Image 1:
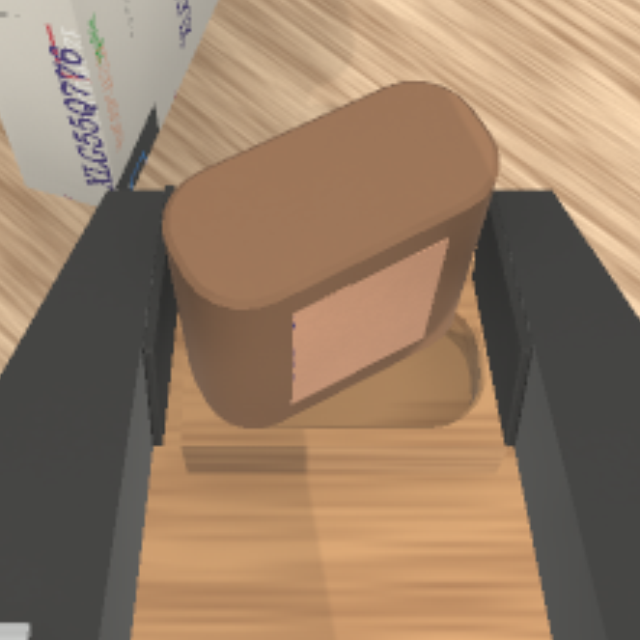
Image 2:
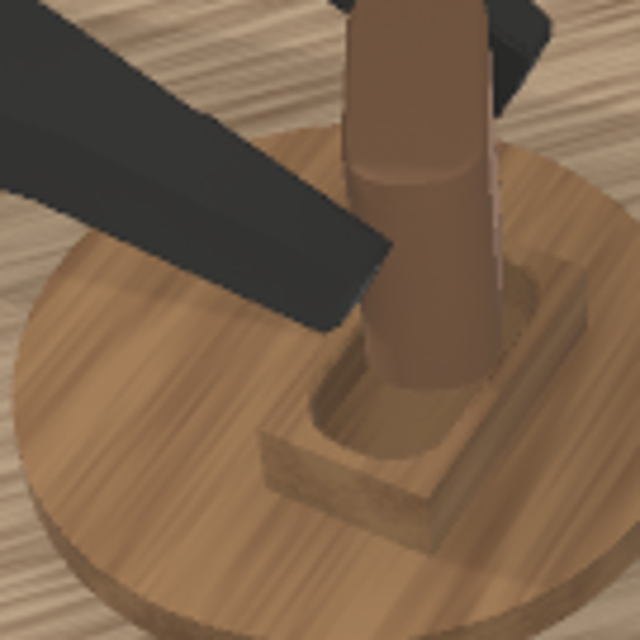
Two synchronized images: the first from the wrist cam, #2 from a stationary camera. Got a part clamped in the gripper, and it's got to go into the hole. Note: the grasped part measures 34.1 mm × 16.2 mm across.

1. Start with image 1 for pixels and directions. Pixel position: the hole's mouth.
(343, 359)

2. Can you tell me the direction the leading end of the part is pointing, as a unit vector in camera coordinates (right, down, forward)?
[0.00, 0.44, 0.90]

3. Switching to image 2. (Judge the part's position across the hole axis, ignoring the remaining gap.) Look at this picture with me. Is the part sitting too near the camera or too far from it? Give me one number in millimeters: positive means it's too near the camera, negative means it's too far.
-2.2 mm

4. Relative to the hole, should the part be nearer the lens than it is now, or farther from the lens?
Nearer

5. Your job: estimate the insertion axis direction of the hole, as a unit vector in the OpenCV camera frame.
[0.05, 0.70, 0.71]

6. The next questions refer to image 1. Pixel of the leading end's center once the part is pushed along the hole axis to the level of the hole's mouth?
(321, 358)

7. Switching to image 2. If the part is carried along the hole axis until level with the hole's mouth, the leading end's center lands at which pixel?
(438, 332)

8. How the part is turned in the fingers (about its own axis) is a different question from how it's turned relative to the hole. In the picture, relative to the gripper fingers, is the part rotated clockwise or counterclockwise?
It's rotated counterclockwise.

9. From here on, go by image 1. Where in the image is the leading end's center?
(323, 331)

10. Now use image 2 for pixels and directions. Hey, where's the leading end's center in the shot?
(435, 288)

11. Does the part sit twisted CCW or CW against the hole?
It sits twisted 28.4° CCW.

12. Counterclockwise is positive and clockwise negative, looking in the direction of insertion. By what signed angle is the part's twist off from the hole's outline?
+28.4°

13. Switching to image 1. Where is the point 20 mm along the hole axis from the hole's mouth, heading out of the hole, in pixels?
(350, 289)

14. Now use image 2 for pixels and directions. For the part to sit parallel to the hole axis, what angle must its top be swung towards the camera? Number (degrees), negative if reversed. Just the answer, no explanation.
0.8

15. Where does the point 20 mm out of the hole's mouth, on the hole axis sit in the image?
(418, 234)

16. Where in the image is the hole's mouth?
(425, 346)

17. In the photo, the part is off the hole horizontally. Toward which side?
The right side

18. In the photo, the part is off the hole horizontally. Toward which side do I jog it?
The left side
